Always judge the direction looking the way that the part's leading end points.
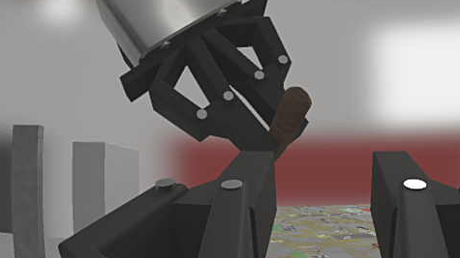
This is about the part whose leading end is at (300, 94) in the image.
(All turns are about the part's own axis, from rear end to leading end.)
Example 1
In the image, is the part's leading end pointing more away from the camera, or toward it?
Toward
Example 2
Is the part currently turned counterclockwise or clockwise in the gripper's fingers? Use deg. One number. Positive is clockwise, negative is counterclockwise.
9
